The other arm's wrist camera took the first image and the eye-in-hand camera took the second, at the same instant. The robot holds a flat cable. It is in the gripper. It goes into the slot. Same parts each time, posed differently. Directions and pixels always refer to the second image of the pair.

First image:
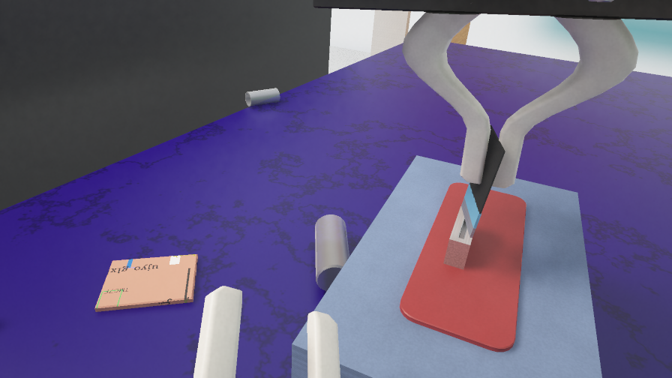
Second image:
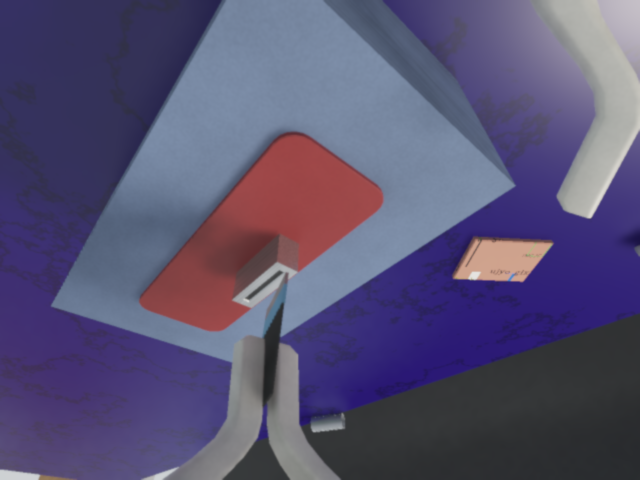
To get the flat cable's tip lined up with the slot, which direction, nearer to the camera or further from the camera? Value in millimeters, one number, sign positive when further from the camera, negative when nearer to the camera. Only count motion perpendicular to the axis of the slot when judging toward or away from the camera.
7.5

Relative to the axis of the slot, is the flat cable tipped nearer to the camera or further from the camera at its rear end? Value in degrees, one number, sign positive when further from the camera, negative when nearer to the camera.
-3.6
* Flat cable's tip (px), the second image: (277, 292)
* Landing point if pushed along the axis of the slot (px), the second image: (278, 273)
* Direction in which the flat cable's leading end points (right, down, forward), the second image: [0.03, -0.69, 0.72]
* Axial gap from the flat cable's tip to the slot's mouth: 6.8 mm

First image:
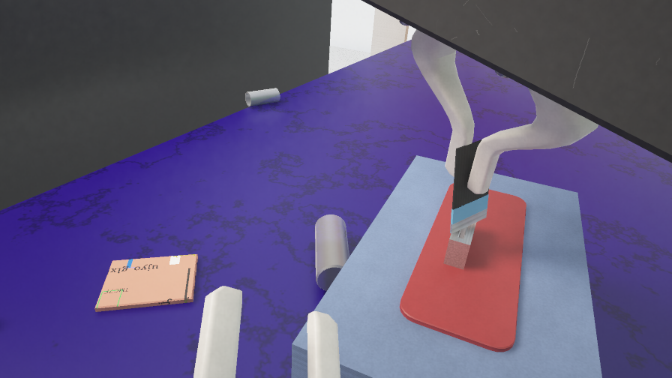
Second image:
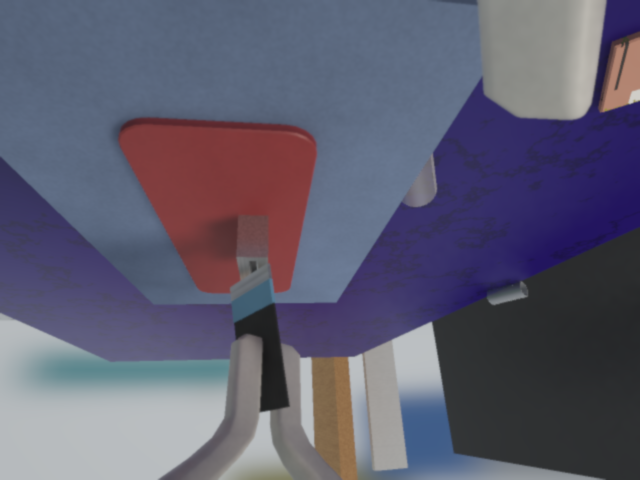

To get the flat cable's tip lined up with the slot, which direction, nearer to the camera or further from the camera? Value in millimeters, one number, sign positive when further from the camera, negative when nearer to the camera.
1.3

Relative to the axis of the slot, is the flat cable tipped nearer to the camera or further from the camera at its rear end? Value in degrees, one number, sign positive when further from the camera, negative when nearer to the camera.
0.1
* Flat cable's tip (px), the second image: (248, 276)
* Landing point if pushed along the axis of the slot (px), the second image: (248, 273)
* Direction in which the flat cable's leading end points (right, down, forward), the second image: [-0.18, -0.91, 0.38]
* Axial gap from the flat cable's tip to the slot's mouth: 0.9 mm

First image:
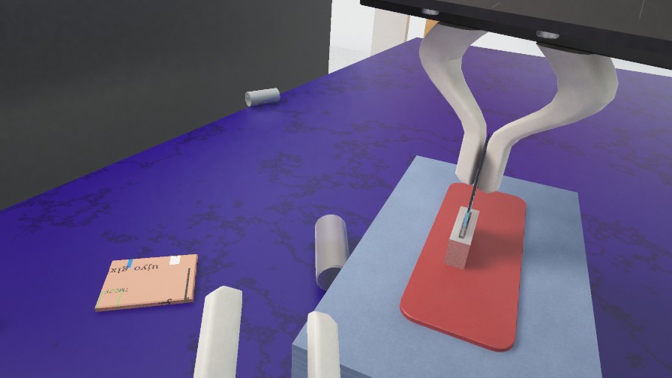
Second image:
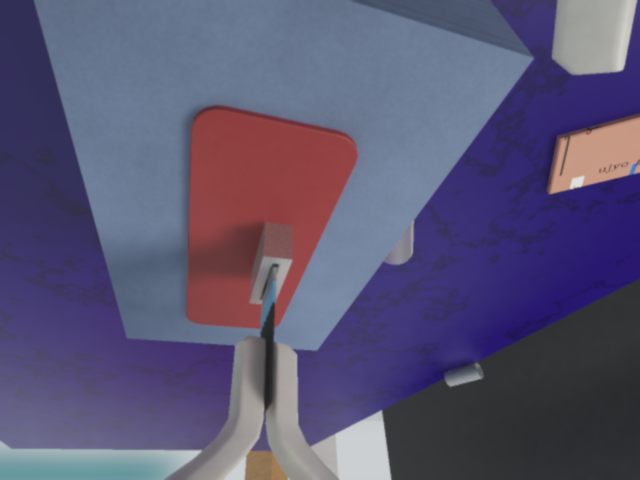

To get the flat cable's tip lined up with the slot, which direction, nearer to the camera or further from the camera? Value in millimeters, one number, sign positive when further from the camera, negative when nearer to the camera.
-0.4

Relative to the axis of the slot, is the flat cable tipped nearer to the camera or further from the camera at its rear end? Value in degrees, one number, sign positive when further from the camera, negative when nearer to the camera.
0.0
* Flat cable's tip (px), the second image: (268, 285)
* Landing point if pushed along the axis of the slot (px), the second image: (268, 284)
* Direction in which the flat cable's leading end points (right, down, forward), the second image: [-0.04, -0.80, 0.60]
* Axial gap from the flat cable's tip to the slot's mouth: 0.4 mm

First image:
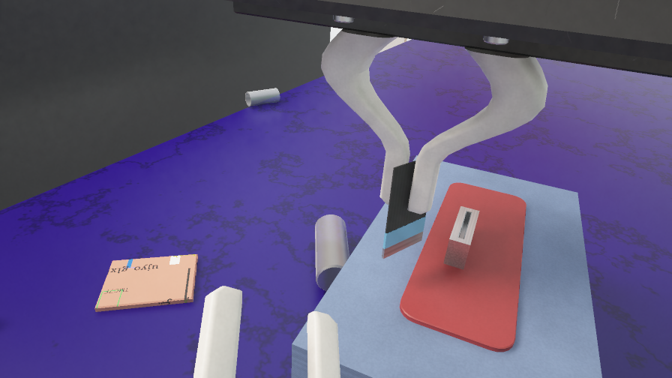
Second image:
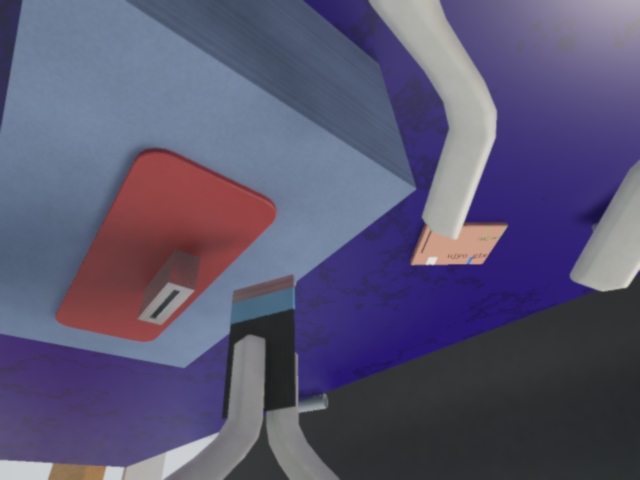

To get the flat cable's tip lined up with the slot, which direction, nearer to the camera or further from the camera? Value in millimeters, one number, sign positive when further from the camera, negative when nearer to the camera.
18.2

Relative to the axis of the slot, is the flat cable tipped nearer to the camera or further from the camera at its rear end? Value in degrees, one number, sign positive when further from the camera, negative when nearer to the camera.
1.6
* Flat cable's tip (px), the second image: (263, 283)
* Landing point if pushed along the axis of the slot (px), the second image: (263, 282)
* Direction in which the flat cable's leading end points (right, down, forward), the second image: [-0.06, -0.80, 0.60]
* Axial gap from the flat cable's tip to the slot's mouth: 0.2 mm
